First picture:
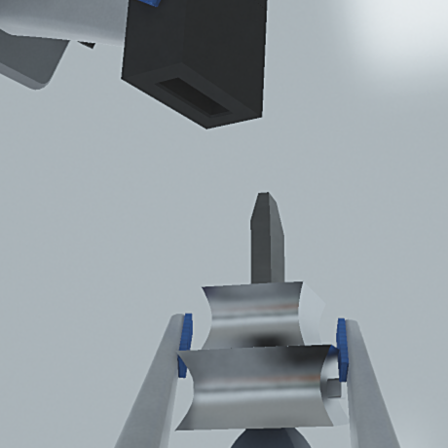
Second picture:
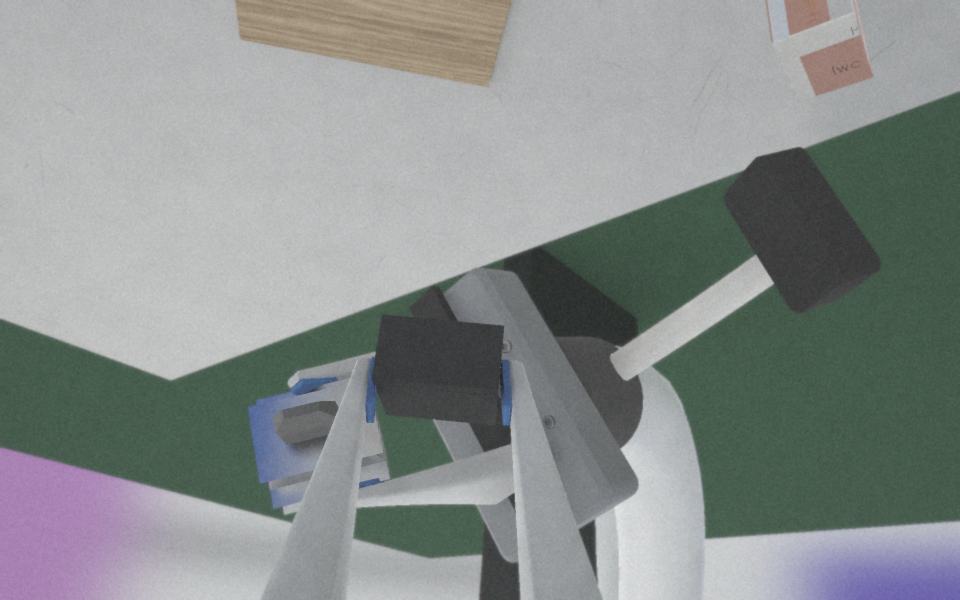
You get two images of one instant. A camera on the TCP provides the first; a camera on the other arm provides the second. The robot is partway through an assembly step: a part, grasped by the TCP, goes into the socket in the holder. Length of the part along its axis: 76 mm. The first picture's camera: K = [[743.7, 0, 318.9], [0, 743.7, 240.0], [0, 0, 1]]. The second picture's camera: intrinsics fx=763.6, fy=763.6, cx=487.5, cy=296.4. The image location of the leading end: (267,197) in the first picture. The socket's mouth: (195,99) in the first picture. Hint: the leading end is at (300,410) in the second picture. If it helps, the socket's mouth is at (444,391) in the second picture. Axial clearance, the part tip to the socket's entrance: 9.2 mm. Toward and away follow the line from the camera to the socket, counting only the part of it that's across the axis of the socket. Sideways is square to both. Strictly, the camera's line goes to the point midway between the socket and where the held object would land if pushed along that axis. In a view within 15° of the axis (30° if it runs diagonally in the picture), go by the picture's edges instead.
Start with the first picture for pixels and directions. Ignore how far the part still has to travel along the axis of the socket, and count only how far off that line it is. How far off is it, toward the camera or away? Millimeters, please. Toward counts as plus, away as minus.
-33.6 mm
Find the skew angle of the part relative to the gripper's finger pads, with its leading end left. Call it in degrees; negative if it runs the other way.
+3
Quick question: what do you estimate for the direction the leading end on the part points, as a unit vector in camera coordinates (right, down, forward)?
[-0.03, -0.97, 0.23]
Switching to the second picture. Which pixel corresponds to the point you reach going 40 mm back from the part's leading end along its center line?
(322,440)
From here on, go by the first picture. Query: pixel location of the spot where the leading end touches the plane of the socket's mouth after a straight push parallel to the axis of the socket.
(269,162)
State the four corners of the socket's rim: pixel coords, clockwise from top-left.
(157,84), (177,78), (230,113), (210,117)
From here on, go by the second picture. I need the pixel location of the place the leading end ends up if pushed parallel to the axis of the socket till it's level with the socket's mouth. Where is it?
(293,400)
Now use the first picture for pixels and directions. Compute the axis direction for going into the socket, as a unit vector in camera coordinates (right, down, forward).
[0.02, -0.97, 0.25]
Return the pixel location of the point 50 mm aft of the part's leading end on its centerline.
(270,405)
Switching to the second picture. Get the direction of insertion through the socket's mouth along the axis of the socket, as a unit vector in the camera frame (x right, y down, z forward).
[0.01, -0.40, -0.92]
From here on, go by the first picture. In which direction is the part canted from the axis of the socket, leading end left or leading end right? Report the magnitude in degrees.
Left, 3 deg
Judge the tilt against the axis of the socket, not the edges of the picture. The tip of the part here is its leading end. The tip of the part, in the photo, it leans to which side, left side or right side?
left
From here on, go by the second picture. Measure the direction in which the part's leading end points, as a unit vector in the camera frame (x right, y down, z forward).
[0.06, -0.37, -0.93]
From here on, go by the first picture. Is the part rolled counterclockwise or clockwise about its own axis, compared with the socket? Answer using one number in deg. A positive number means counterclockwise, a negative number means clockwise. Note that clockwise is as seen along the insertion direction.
-20
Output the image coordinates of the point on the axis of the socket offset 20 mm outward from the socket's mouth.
(188,192)
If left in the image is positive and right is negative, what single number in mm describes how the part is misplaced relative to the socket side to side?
-17.1 mm
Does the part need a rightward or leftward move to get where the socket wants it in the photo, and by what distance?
Leftward, 17.1 mm
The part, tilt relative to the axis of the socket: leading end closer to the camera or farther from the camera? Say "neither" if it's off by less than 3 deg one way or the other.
neither
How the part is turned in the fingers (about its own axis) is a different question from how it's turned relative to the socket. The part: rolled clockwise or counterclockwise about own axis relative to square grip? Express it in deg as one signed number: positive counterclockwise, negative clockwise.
+13
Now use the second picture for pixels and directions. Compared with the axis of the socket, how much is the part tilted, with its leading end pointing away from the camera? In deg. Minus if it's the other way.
-3
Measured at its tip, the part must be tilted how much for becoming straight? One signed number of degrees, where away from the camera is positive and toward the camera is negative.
+3°
